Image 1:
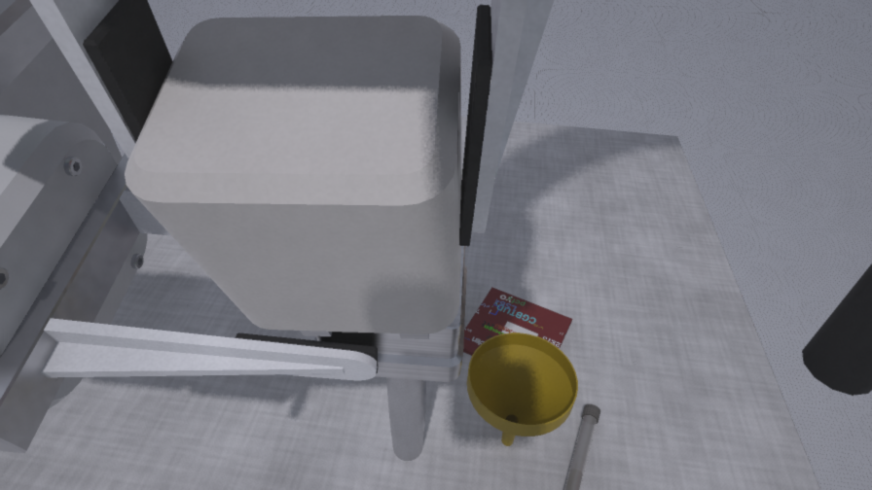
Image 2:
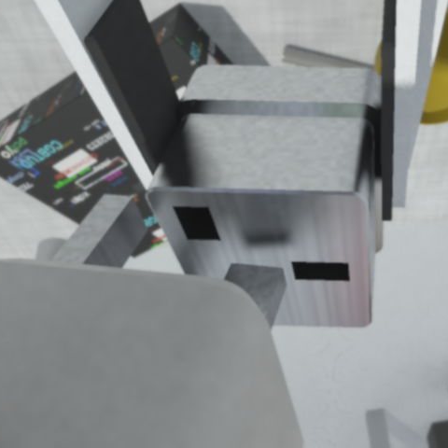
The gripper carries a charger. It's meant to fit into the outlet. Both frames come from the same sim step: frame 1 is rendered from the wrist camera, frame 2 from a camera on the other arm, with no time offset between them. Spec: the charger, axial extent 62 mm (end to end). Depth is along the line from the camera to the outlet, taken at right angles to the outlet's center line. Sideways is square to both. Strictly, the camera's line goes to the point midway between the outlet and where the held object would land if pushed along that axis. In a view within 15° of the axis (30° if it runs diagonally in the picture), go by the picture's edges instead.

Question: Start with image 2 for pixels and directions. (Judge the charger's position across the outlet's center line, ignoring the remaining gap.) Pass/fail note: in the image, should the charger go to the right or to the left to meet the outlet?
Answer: To the right

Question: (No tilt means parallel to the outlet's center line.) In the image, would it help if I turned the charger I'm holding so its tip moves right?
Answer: No

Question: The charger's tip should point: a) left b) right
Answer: a

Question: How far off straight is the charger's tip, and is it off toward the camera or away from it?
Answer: 2°, away from the camera

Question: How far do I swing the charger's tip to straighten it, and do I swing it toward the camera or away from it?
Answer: 2°, toward the camera
